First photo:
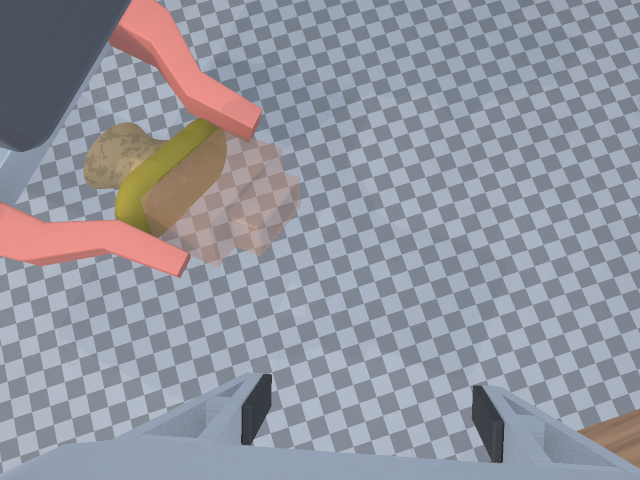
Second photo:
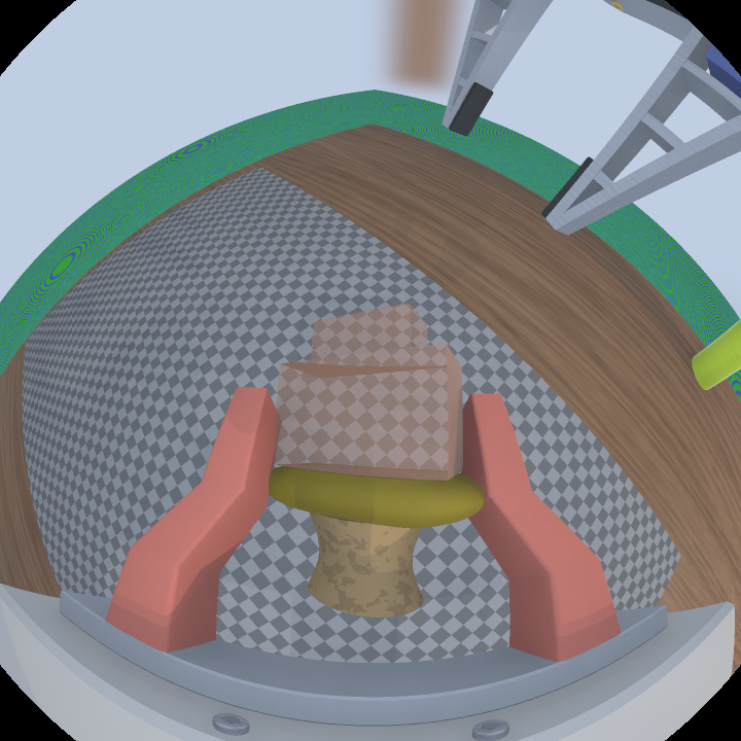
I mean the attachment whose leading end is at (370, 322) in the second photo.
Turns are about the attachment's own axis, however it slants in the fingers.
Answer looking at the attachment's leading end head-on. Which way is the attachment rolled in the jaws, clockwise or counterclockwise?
Clockwise

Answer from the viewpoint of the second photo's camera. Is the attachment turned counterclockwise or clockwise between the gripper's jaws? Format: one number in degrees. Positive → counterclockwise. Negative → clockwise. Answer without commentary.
27

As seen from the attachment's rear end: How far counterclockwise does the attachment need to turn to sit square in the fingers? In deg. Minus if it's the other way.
-27
